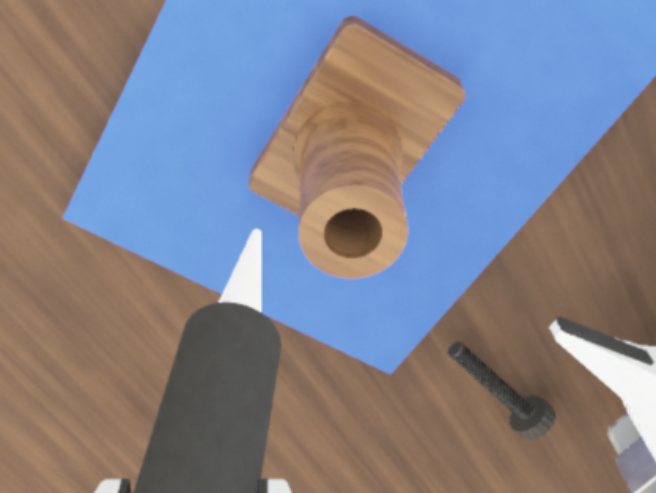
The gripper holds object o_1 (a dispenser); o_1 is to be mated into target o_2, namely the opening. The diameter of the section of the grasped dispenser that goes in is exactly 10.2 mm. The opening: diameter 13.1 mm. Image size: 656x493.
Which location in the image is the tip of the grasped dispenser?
(256, 233)
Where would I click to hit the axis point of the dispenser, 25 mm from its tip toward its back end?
(241, 302)
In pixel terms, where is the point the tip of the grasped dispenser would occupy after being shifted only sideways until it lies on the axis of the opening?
(354, 250)
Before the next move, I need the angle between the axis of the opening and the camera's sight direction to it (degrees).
32
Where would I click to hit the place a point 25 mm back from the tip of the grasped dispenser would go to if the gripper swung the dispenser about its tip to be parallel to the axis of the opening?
(249, 302)
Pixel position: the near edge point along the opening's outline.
(354, 208)
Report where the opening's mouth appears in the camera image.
(353, 233)
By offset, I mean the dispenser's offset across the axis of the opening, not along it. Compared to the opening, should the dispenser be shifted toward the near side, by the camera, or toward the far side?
Toward the far side, 4.1 mm.
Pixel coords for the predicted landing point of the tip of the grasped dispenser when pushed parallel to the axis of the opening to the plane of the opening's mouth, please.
(258, 216)
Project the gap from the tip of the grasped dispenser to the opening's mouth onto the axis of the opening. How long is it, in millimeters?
7.0 mm
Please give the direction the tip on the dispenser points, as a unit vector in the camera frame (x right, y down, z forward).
[0.11, -0.60, 0.79]
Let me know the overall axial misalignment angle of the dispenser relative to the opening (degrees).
4
